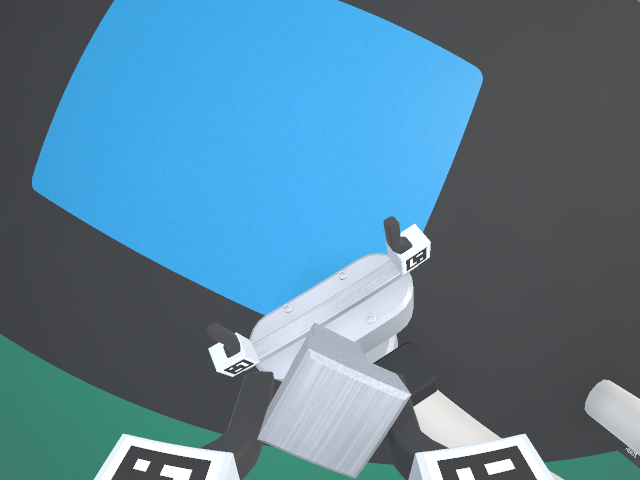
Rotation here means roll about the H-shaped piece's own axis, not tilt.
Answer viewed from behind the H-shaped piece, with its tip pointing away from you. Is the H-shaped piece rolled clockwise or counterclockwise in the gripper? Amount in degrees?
27.7° clockwise
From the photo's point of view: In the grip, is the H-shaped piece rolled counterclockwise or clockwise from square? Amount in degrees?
27.7° clockwise
